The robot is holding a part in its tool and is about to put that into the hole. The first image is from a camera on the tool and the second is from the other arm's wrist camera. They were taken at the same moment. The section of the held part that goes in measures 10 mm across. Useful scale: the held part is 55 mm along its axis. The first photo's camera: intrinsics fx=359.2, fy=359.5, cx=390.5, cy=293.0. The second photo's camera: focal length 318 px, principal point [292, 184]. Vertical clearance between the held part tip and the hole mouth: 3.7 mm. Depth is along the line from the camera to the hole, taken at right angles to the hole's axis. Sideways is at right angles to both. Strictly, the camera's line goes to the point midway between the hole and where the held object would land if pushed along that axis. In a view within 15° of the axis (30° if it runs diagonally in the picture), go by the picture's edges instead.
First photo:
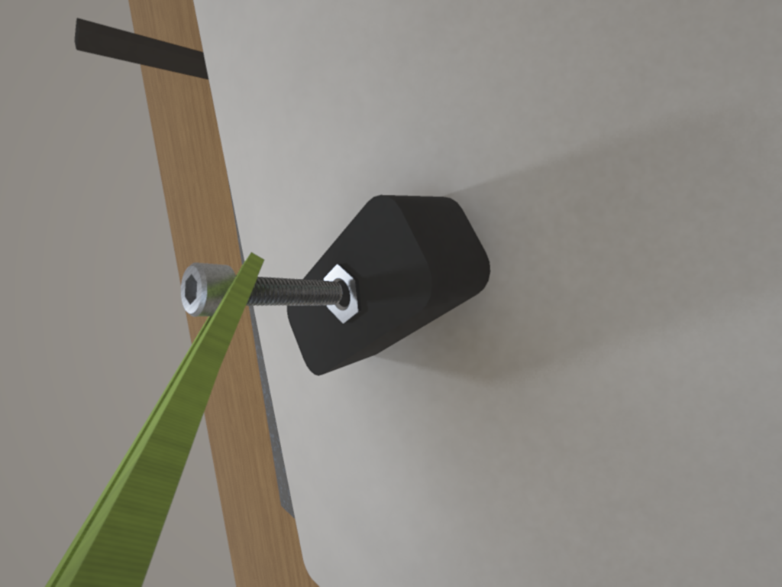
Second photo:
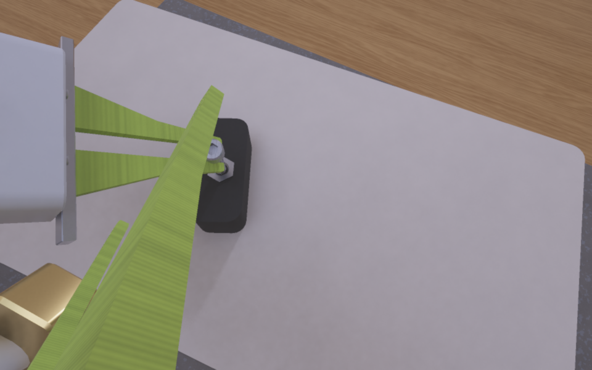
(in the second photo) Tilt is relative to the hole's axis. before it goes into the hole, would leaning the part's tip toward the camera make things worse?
no
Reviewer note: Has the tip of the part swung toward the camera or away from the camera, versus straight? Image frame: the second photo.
The tip has swung 13.2° away from the camera.
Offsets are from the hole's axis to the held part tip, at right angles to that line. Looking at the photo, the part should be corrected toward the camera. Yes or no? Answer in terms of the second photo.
No
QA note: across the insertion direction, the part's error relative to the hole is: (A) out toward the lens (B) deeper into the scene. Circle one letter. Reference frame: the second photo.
A
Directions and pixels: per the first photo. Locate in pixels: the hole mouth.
[340, 294]
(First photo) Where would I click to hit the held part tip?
[334, 293]
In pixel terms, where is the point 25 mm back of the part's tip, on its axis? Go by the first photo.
[281, 291]
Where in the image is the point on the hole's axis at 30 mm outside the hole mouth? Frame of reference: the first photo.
[271, 308]
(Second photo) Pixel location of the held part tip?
[220, 168]
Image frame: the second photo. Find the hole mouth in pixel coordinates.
[220, 168]
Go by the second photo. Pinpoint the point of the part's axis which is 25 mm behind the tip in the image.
[216, 160]
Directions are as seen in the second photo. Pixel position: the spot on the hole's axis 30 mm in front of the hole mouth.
[213, 151]
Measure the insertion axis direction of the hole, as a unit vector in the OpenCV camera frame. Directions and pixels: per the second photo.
[-0.02, 0.40, 0.92]
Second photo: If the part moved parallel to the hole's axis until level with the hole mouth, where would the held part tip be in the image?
[221, 170]
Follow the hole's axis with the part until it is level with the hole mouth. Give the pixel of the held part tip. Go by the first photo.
[342, 291]
